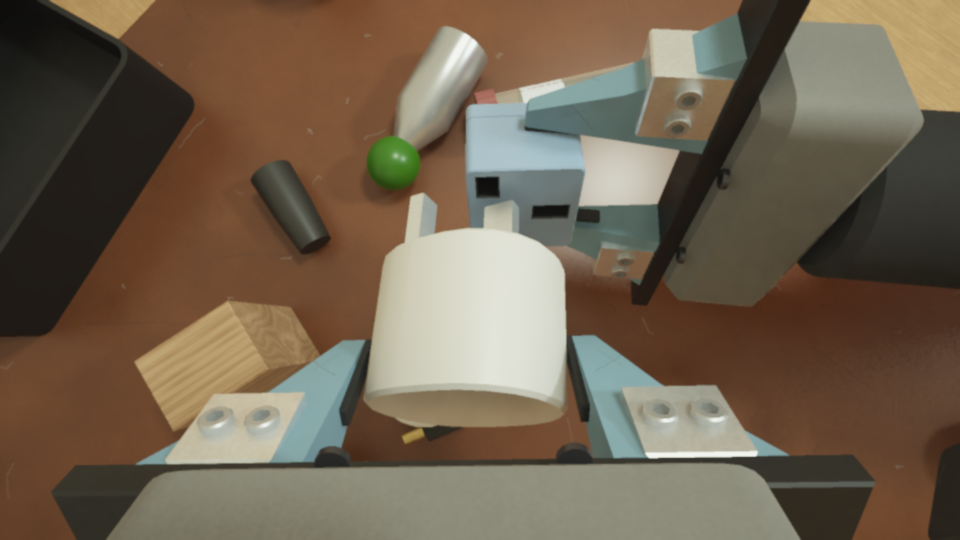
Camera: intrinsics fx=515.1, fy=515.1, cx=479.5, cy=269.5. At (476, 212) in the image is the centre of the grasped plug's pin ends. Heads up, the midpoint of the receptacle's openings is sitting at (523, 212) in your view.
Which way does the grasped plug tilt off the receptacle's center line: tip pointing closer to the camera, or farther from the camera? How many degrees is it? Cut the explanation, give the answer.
4.4° closer
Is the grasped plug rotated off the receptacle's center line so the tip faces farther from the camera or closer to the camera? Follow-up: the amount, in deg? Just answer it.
4.4° closer
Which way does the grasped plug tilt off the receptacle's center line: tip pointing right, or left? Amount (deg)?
3.4° right
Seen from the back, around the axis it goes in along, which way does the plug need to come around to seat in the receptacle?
Clockwise
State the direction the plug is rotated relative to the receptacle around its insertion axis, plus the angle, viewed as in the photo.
counterclockwise, 26.5°
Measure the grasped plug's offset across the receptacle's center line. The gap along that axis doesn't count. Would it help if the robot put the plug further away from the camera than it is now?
Yes
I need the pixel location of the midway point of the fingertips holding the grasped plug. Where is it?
(468, 344)
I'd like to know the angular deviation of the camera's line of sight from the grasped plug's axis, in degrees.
57.4
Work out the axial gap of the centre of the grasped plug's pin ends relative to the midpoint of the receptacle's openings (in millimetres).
2
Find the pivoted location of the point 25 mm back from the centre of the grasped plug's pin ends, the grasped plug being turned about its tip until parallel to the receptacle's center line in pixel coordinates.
(477, 294)
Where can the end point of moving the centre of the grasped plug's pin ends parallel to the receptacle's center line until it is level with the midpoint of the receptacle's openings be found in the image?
(476, 206)
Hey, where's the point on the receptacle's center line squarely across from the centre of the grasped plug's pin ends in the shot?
(523, 218)
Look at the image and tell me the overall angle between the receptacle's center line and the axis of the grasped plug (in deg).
5.6
